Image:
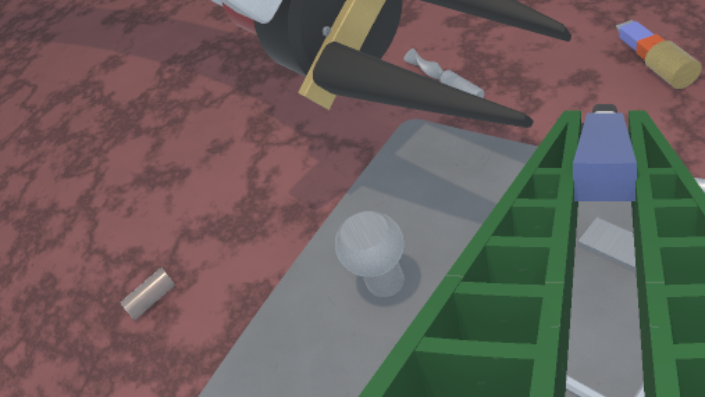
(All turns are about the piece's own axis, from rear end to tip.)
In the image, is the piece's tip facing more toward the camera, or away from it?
away
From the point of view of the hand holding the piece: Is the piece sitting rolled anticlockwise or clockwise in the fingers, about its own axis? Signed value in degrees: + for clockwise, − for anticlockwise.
0.0
